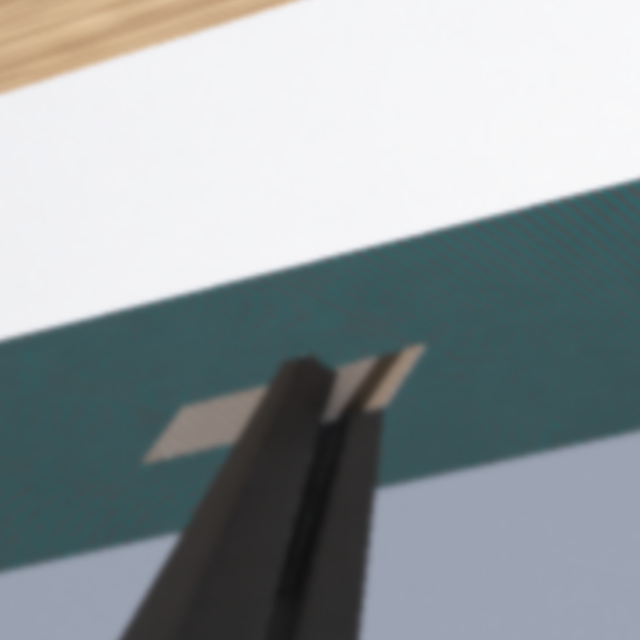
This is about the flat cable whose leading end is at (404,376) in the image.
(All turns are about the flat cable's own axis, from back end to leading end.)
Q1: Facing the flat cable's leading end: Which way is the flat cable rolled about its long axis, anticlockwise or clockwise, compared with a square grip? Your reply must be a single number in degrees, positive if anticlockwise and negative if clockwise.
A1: -16
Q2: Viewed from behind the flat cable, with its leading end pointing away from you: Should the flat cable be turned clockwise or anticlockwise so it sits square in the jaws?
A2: Clockwise
